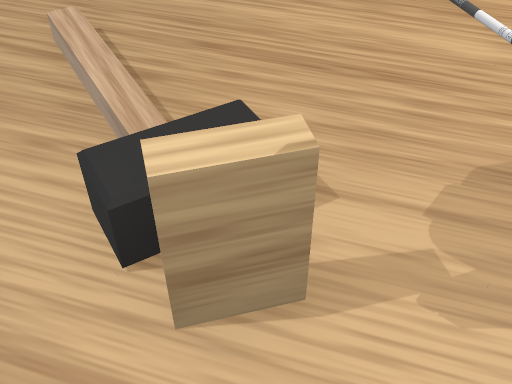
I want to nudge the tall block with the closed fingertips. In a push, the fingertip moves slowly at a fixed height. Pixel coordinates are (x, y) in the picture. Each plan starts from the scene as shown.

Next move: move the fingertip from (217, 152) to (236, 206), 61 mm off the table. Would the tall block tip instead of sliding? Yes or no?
Yes

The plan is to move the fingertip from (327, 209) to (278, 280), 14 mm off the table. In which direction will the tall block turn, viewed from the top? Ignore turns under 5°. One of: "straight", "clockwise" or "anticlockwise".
clockwise
